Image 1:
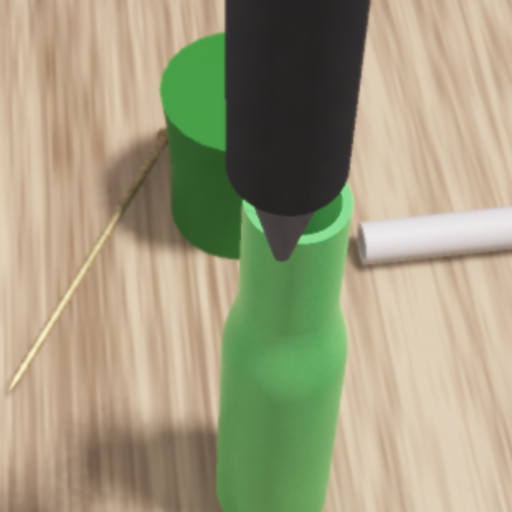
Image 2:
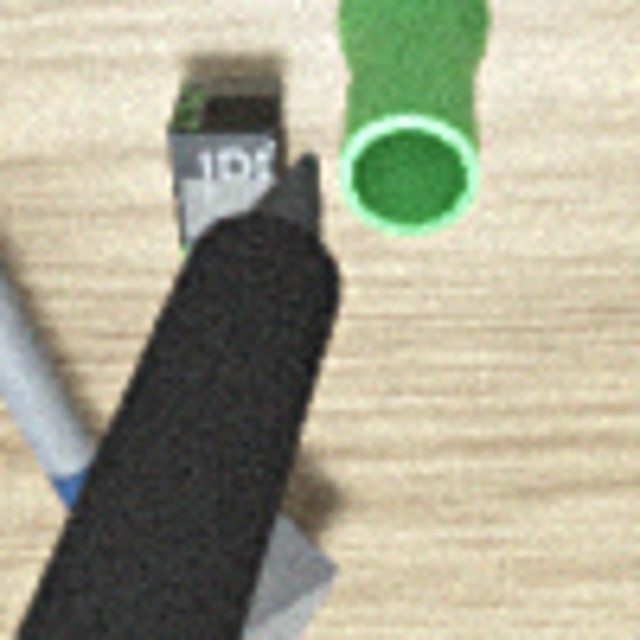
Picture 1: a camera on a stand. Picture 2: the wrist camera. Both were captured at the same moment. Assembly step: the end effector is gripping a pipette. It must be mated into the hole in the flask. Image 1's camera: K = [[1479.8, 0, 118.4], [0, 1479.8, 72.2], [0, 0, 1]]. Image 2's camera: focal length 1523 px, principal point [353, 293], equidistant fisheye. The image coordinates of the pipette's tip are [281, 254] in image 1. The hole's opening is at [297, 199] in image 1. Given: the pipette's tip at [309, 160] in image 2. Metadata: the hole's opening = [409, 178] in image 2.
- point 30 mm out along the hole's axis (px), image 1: [311, 53]
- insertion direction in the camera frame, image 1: [0.03, 0.68, 0.73]
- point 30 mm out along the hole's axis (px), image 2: [403, 350]
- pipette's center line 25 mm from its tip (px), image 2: [259, 292]
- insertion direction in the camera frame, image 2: [0.05, -0.59, 0.80]
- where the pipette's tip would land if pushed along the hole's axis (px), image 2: [310, 152]
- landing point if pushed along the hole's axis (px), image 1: [281, 261]

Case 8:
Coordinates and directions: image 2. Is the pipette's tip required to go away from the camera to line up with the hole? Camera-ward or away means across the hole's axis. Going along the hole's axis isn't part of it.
yes

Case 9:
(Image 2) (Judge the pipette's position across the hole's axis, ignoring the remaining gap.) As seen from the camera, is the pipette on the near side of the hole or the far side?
near

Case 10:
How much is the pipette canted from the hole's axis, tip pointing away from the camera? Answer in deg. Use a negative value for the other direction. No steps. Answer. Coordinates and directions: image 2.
1

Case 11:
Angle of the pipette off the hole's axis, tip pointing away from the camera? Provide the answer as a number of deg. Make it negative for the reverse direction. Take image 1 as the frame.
7

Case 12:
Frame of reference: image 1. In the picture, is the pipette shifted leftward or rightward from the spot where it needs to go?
It's shifted leftward.
